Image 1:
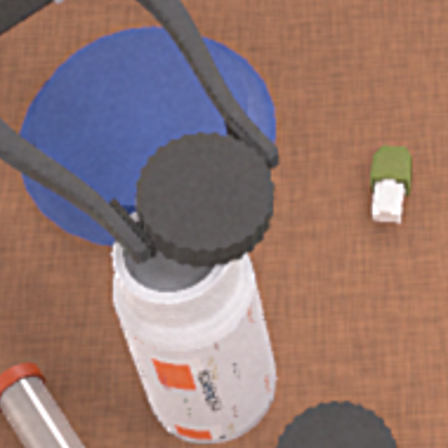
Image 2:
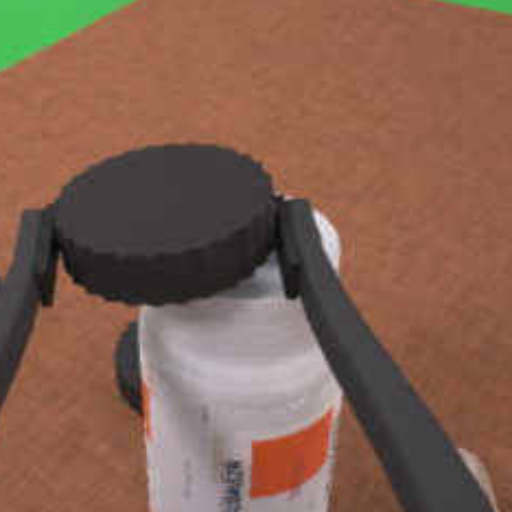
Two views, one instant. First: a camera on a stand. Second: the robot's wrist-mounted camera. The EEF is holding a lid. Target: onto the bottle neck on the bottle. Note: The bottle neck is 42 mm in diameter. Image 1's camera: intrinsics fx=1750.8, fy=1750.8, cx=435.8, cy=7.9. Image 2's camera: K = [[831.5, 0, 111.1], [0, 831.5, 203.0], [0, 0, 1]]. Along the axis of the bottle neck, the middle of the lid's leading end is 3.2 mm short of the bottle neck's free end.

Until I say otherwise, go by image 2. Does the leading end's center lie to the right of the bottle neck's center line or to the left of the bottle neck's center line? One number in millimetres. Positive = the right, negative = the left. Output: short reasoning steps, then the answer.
Leading end at (167, 240), bottle neck at (244, 239)
Gap along the axis ≈ 3.2 mm
Pushed straight on, it lands at (168, 251)
Its miss has a component of 76.3 px to the left
Scale that way ≈ 4.48 px/mm
Offset = 76.3 / 4.48 = 17.0 mm
Answer: -17.0
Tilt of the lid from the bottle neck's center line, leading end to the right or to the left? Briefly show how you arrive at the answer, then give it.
Leading end at (167, 240)
10 mm back along its center line: (162, 201)
If it were straight, that would be at (166, 203)
The difference has a component of 4.7 px to the left
At about 4.65 px/mm, that's 4.7 / 4.65 = 1.0 mm
Its top leans asin(1.0 / 10) = 6° that way, so its leading end points to the right
Answer: right
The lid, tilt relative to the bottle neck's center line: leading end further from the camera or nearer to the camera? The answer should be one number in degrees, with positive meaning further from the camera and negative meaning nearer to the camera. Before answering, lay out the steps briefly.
If it were straight, the lid would be seen about 52° from end-on
It's seen about 57° from end-on
Its top leans 57 - 52 = 5° further from the camera, so its leading end points nearer to the camera
Answer: -5
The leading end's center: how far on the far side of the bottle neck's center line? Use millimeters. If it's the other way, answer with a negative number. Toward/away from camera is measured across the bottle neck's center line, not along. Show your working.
Image 2: leading end at (167, 240), bottle neck at (244, 239)
Image 1: leading end at (205, 207), bottle neck at (172, 248)
Let g be the gap along the axis, d the offset away from image 2's camera, and s the offset to the right in image 2
s ≈ -17.0 mm
In image 2 it looks -0.9 mm out along the axis: 0.79 g + 0.61 d + 0.03 s = -0.9
In image 1 it looks 10.0 mm out along the axis: 0.51 g - 0.82 d - 0.27 s = 10.0
Solving: g = 3.1 mm, d = -4.7 mm
Answer: -4.7
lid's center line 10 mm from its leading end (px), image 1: (205, 193)
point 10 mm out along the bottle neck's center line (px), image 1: (168, 233)
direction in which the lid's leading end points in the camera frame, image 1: [-0.10, 0.60, 0.79]
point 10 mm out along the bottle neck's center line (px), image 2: (245, 203)
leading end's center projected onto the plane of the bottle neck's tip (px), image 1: (206, 212)
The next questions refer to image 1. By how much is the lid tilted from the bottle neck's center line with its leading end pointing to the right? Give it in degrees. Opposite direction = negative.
-7
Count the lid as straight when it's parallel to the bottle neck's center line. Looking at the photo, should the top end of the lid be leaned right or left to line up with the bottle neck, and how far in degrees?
Left, 7°
